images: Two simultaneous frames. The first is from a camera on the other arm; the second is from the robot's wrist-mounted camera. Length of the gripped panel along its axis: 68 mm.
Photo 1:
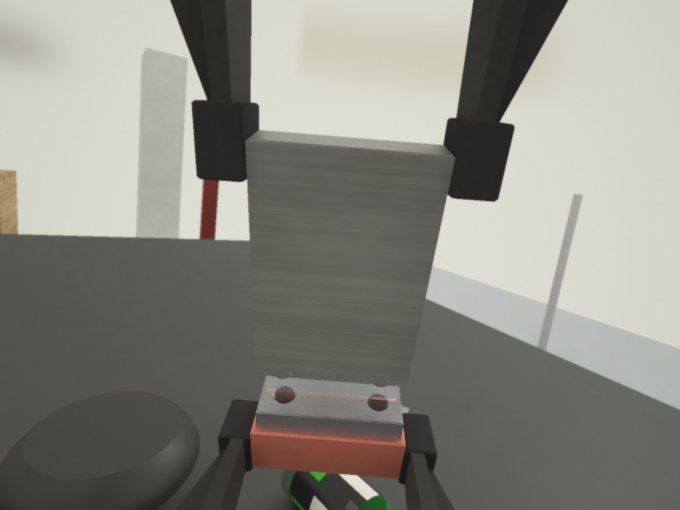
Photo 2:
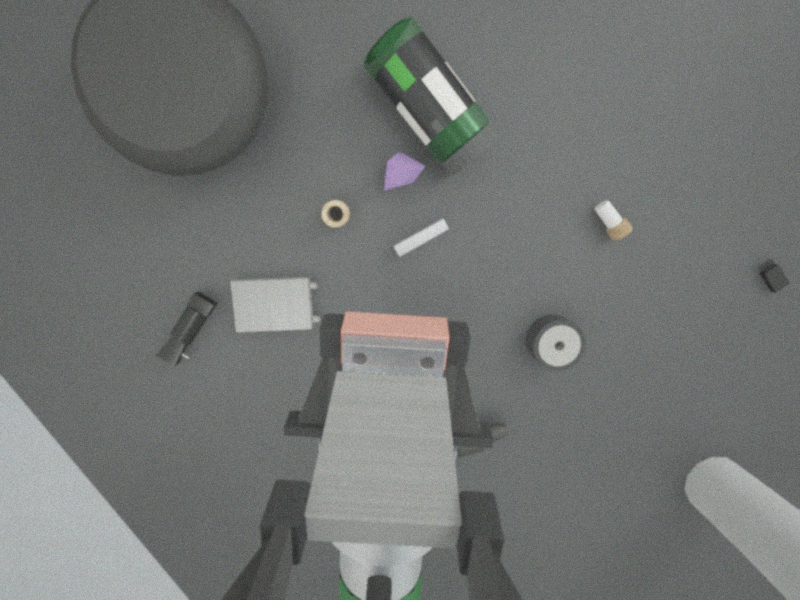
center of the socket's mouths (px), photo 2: (393, 361)
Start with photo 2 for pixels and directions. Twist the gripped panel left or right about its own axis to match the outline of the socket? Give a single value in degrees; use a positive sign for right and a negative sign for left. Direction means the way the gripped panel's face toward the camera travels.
0
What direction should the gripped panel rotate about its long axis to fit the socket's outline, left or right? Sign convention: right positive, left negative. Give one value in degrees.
0
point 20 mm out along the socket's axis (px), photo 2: (391, 393)
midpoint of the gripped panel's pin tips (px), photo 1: (331, 377)
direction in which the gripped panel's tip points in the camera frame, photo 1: [-0.07, 0.88, 0.47]
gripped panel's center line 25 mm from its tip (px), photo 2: (388, 419)
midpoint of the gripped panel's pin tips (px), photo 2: (391, 374)
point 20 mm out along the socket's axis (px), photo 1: (335, 348)
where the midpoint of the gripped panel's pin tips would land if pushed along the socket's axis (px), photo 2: (392, 361)
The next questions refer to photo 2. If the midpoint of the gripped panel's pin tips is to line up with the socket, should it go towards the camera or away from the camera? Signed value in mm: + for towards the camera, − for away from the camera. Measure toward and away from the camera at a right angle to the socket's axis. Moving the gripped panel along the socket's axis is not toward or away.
0
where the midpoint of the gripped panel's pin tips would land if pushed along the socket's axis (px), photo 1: (329, 398)
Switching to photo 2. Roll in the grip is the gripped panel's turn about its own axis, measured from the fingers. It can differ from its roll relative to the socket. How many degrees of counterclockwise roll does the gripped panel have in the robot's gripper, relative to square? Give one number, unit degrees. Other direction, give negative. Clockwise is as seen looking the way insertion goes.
0
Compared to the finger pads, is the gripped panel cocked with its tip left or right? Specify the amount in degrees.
0°
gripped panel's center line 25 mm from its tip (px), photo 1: (336, 308)
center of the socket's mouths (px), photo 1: (331, 398)
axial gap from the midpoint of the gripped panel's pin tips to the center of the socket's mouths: 9 mm
